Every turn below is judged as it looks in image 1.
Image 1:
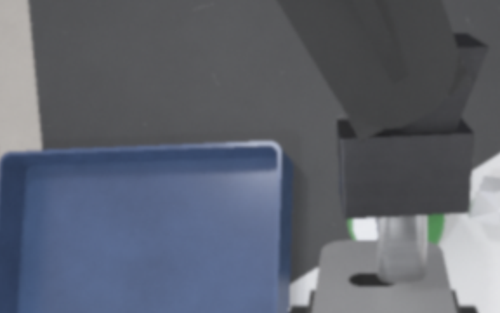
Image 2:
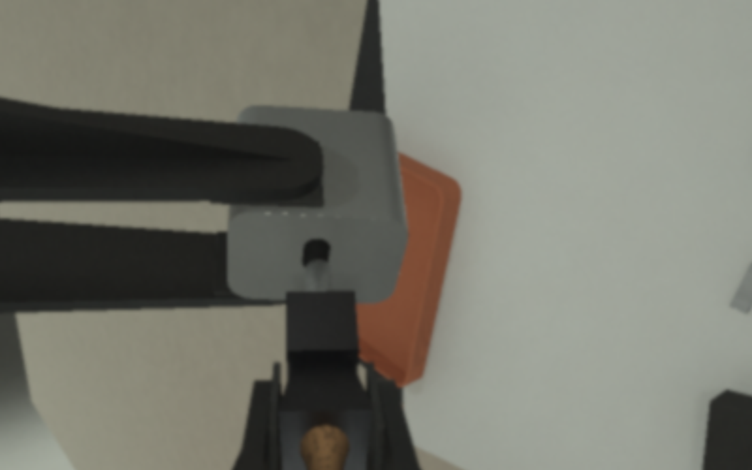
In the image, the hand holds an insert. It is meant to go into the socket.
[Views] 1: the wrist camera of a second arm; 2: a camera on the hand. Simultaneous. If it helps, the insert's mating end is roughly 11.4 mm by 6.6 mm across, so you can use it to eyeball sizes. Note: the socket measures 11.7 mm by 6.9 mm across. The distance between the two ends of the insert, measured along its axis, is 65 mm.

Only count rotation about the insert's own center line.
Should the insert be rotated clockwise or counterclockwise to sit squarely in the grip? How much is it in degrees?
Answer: 0°
